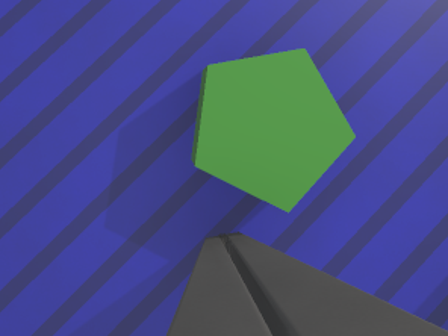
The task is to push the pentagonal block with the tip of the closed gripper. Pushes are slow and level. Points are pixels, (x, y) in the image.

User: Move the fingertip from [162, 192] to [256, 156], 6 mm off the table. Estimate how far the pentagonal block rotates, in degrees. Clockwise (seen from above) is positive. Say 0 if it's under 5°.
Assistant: -14
